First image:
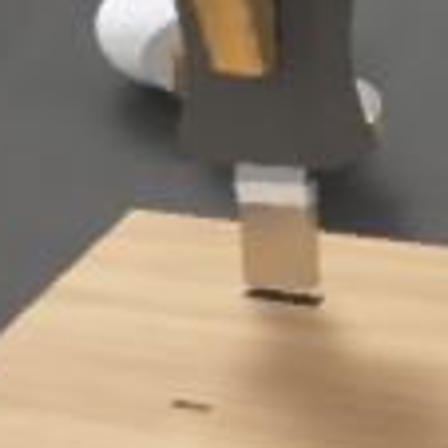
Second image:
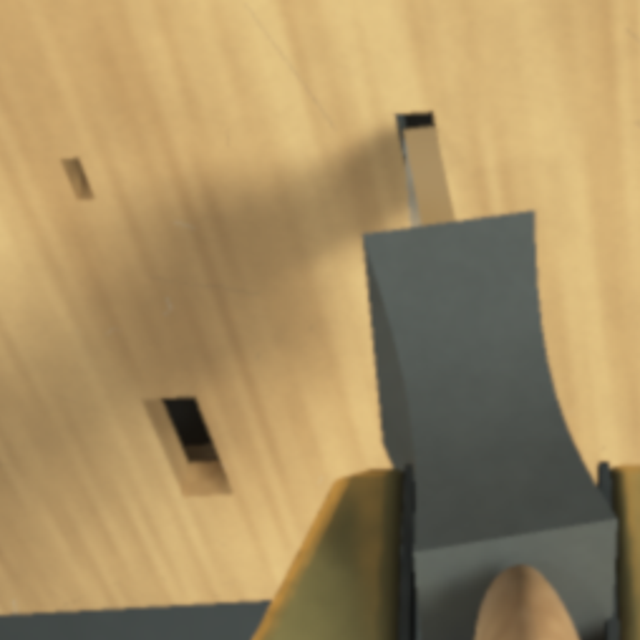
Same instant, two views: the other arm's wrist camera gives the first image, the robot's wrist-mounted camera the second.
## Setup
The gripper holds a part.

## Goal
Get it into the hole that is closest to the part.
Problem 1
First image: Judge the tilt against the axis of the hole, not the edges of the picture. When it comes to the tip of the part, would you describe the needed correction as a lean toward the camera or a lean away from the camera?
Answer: Away
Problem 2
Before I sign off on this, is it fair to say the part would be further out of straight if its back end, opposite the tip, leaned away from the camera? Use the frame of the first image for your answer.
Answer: Yes
